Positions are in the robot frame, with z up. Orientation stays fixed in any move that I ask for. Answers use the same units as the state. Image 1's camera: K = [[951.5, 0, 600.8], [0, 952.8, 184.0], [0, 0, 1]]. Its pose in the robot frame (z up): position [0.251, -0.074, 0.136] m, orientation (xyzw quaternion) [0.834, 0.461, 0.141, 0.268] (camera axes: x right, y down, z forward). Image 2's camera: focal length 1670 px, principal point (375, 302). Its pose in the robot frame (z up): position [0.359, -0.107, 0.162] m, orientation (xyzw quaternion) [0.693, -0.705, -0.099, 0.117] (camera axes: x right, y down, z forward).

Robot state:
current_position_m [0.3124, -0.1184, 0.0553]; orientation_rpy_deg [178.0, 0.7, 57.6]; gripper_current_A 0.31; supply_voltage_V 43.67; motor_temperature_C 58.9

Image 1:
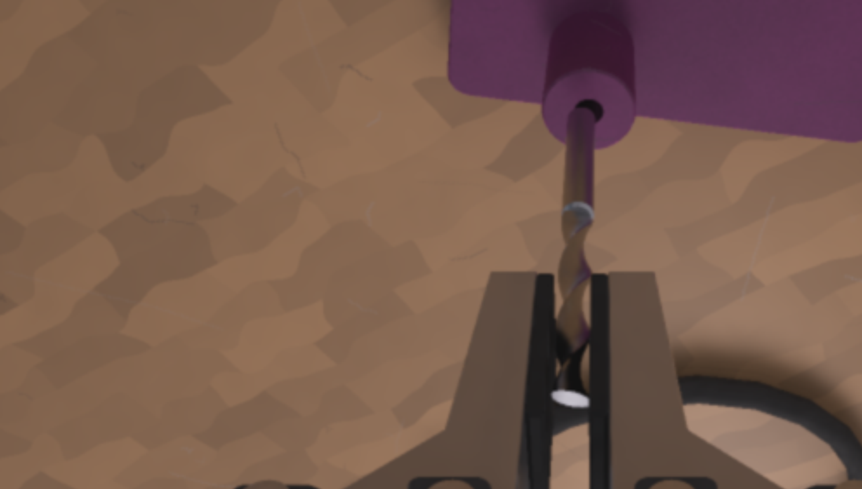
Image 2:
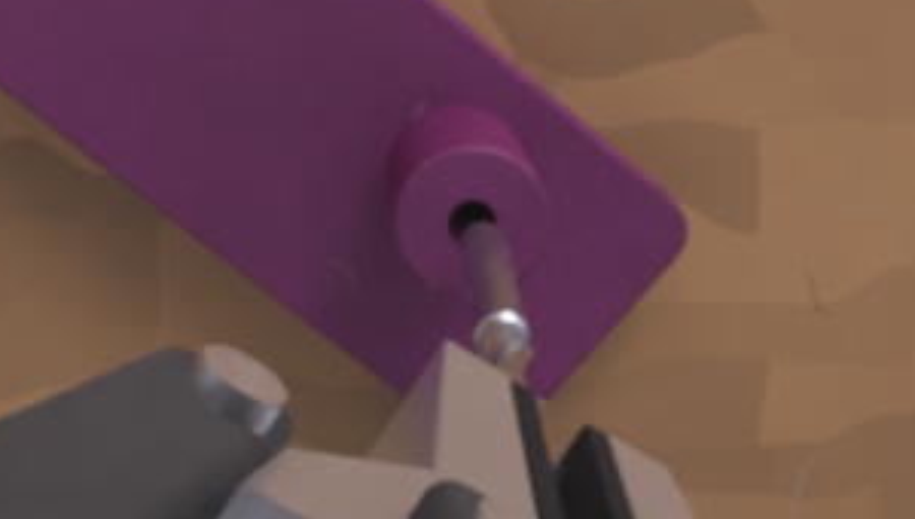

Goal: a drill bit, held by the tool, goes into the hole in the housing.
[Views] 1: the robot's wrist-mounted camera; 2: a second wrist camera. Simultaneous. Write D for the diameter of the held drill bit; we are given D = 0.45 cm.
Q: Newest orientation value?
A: [178.0, 0.7, 57.6]
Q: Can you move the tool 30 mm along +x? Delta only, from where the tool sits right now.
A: [0.0300, 0.0000, 0.0000]
